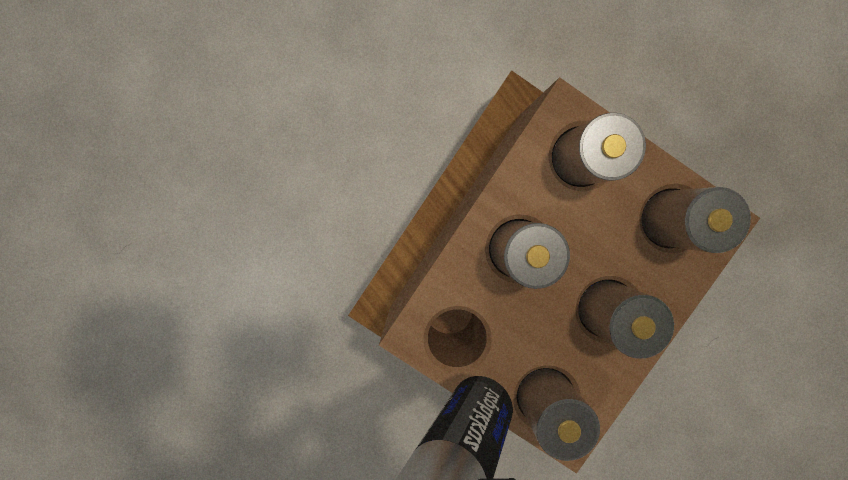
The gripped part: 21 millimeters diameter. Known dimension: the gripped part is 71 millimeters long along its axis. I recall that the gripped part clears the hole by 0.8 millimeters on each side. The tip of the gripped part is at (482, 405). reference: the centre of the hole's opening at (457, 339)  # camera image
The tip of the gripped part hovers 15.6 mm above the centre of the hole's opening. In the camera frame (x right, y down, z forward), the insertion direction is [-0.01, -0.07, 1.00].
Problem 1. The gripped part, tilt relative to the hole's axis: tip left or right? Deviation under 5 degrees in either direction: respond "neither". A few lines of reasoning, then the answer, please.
Tip at (482, 405)
30 mm back along its center line: (459, 452)
If it were straight, that would be at (498, 455)
The difference has a component of 35.9 px left
At about 3.62 px/mm, that's 35.9 / 3.62 = 9.9 mm
Its tail end leans asin(9.9 / 30) = 19° that way, so its tip points right
So: right
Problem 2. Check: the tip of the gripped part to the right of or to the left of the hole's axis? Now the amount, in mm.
right, 1.5 mm
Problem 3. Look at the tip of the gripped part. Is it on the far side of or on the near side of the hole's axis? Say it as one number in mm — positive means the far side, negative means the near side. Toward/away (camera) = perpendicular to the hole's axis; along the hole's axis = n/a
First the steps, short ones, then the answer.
Tip at (482, 405), hole at (457, 339)
Gap along the axis ≈ 15.6 mm
Pushed straight in, it lands at (476, 386)
Its miss has a component of 50.2 px to the far side
Scale that way ≈ 2.57 px/mm
Offset = 50.2 / 2.57 = 19.5 mm
So: +19.5
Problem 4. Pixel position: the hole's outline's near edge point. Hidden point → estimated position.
(449, 311)
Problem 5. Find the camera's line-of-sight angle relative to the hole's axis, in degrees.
18 degrees
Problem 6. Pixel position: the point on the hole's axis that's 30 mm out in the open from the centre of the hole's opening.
(466, 369)
